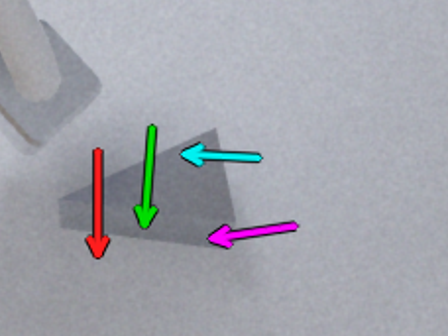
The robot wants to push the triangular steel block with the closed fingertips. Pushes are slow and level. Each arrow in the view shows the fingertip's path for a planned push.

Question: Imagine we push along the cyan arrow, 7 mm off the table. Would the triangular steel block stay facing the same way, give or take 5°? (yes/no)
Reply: no
